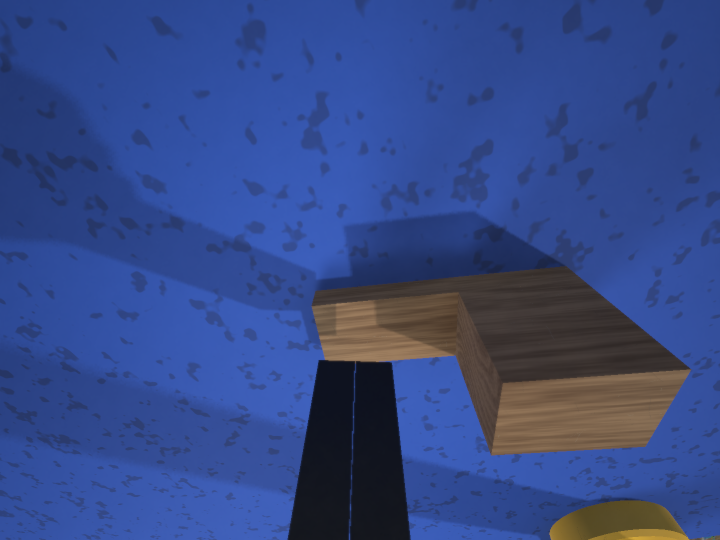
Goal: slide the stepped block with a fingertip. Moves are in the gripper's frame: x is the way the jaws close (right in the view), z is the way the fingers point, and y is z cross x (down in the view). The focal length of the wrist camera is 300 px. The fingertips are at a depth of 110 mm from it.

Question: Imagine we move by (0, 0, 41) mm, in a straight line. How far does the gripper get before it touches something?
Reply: About 25 mm

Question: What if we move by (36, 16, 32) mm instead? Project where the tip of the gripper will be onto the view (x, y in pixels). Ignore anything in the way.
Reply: (430, 351)

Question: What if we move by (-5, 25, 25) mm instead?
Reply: (343, 372)

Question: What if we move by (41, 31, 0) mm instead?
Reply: (450, 432)
